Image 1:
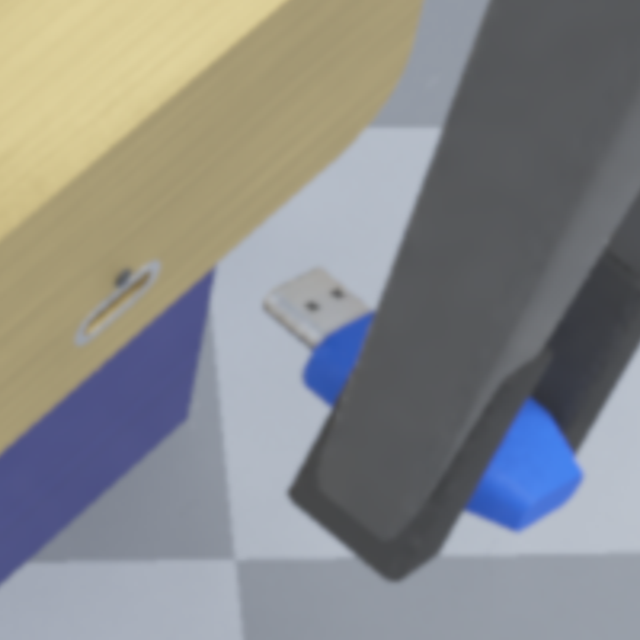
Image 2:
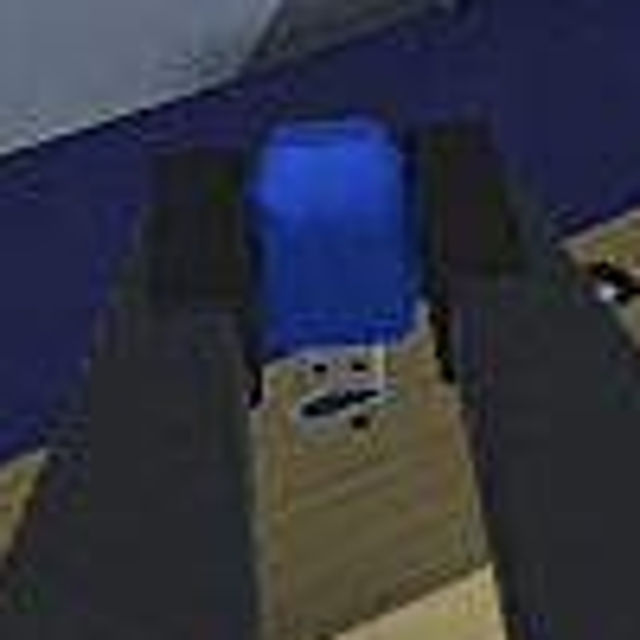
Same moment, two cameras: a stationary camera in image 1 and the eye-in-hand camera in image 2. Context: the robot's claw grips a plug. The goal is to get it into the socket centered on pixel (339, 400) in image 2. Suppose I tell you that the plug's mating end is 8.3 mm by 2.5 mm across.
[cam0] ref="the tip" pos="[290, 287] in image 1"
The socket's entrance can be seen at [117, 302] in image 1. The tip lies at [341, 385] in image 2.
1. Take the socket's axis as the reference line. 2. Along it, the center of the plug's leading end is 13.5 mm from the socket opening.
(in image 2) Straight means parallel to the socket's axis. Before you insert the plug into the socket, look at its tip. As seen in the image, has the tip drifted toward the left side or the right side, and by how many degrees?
The left side, 1.9 degrees
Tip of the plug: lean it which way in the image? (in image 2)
Right
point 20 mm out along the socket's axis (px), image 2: [322, 247]
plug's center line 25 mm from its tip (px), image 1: [514, 473]
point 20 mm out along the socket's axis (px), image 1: [288, 447]
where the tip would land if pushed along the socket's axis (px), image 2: [352, 488]
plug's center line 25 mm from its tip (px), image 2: [328, 169]
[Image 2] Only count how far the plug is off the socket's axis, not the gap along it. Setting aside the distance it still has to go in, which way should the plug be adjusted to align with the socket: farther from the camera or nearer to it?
Farther
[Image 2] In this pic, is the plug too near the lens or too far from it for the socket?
Too near
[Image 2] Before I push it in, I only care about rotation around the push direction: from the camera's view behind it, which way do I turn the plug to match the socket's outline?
Counterclockwise
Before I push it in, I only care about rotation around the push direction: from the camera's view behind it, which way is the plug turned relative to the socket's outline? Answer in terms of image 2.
Clockwise
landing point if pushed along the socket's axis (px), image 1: [172, 189]
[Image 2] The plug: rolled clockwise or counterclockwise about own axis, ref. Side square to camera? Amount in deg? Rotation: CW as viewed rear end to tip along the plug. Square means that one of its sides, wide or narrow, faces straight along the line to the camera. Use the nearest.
Unclear from this view: somewhere between 1.0° clockwise and 28.0° counterclockwise. A closer look or another angle would help.
